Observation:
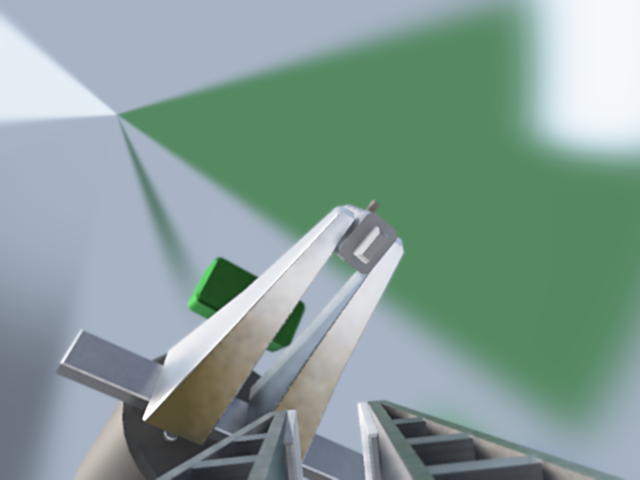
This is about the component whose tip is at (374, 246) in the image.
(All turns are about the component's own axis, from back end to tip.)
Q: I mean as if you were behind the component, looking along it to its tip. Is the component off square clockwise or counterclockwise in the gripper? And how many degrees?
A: counterclockwise, 11°
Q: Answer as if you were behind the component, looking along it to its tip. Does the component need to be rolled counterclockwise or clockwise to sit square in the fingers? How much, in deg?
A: clockwise, 11°
